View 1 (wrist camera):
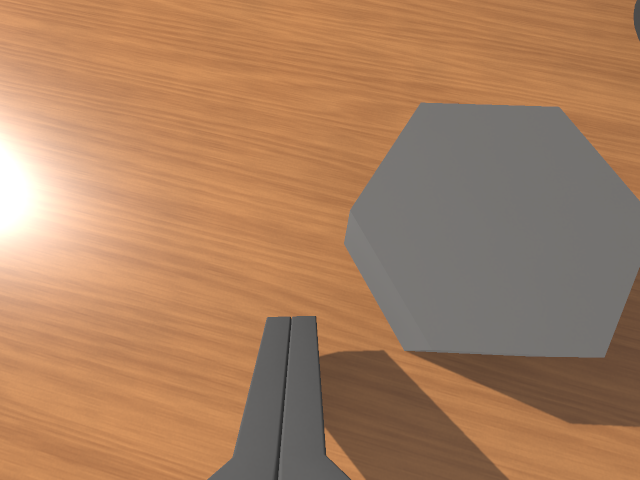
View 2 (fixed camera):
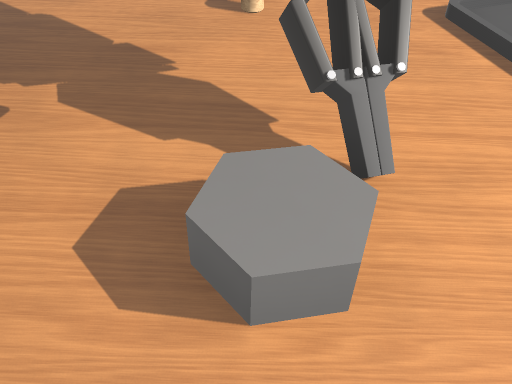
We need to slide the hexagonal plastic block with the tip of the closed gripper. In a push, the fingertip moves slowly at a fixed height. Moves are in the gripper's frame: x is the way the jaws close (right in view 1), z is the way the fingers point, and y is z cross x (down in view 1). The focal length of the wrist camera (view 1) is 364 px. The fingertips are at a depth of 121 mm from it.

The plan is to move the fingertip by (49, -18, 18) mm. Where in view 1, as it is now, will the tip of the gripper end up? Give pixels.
(432, 264)

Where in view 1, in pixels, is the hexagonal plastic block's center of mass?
(478, 234)

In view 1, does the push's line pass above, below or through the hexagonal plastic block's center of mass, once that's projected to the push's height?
Through it

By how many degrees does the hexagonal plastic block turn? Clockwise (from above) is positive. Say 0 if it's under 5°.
0

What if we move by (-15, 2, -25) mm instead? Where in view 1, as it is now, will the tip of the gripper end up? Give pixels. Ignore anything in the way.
(235, 413)

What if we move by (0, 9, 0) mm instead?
(294, 361)
